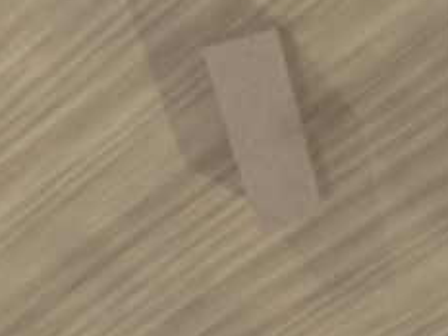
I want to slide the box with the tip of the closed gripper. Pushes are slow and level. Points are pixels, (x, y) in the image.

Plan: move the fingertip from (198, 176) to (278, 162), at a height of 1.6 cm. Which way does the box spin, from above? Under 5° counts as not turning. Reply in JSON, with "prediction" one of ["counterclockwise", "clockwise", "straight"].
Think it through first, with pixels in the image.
In the image, it goes mostly right.
The center of mass is at (266, 127).
The push's line passes below the center of mass.
Pushing right, below the center of mass, turns it counterclockwise.
Answer: {"prediction": "counterclockwise"}
